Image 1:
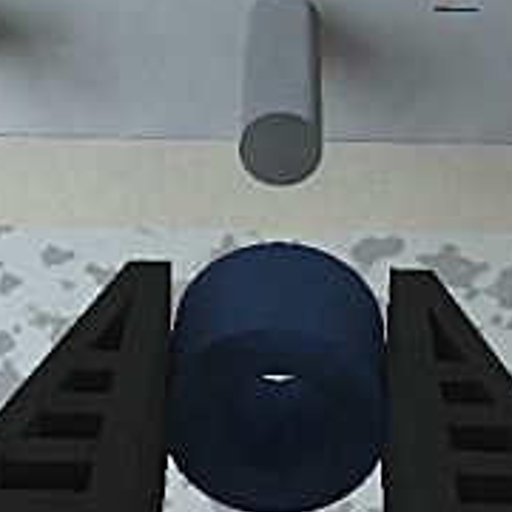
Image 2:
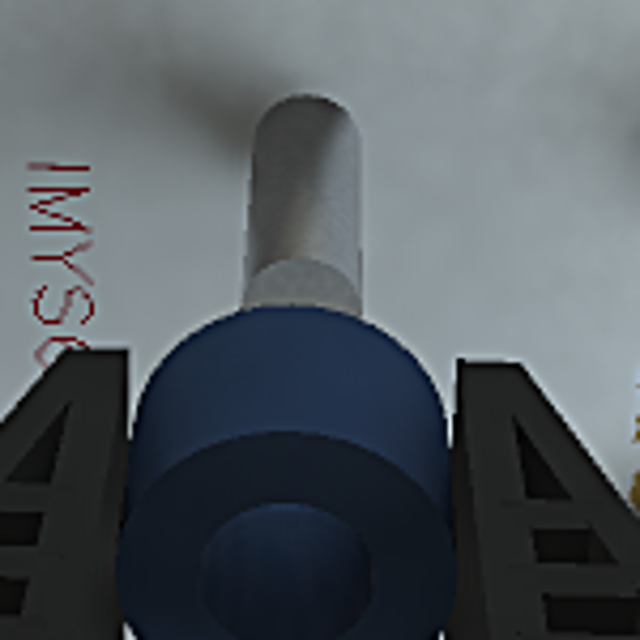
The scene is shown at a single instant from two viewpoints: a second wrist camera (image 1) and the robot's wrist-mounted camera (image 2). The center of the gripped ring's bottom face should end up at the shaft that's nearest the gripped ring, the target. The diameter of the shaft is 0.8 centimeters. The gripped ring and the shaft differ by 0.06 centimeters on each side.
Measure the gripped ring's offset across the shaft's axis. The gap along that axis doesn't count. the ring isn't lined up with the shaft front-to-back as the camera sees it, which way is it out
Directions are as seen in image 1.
back, away from the camera
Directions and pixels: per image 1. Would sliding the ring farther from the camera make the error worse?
Yes
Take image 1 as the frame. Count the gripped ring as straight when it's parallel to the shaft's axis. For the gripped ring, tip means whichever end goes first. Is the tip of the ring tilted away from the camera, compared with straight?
Yes
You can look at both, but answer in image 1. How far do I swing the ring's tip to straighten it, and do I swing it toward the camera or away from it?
2.3°, toward the camera
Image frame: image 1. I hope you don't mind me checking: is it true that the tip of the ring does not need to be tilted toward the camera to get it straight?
No
